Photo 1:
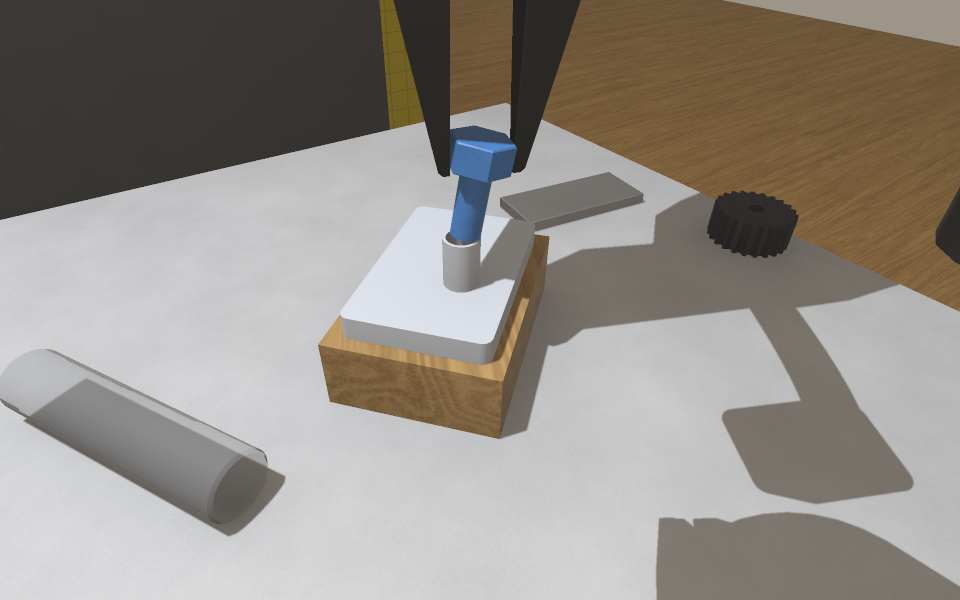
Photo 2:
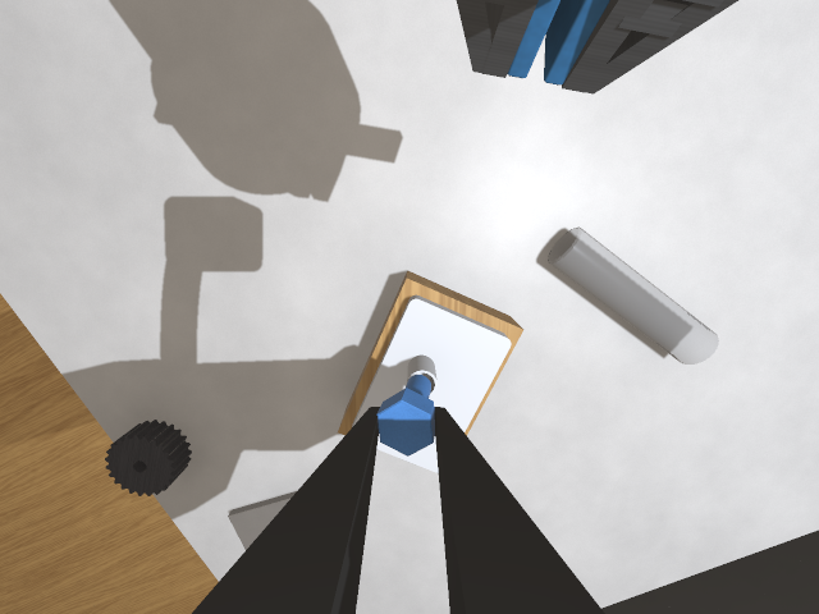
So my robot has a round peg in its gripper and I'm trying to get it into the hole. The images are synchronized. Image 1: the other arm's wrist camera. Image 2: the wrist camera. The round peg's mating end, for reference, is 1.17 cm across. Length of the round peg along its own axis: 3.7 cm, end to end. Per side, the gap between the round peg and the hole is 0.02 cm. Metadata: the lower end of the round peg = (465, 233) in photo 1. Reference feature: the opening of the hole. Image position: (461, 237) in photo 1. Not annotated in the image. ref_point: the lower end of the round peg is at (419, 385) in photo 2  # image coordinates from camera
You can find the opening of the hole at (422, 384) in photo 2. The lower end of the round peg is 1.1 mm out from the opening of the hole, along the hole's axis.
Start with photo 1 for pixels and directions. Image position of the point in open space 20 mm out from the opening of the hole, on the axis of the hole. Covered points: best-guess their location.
(461, 188)
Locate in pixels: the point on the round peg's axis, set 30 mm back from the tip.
(479, 158)
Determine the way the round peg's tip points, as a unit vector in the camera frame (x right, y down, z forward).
[-0.18, 0.81, 0.56]
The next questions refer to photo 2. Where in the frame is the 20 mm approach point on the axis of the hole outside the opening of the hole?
(423, 404)
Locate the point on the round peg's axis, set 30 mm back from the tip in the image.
(408, 419)
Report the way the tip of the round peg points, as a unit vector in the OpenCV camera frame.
[0.17, -0.24, 0.95]
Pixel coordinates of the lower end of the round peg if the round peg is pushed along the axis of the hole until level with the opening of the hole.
(419, 384)
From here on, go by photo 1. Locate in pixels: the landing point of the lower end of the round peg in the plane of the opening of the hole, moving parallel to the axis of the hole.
(465, 236)
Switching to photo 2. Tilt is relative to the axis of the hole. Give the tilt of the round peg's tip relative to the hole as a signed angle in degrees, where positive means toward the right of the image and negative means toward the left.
+10°
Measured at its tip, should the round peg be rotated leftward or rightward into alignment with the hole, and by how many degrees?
Leftward, 10°
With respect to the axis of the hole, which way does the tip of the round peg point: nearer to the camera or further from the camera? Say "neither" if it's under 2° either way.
neither
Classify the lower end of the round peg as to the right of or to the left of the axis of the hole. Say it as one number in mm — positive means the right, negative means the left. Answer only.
-1.5
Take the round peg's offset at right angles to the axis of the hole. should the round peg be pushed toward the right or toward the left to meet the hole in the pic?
toward the right
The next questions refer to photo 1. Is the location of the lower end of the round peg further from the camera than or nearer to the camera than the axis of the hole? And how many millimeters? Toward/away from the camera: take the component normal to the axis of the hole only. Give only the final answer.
further, 0.3 mm
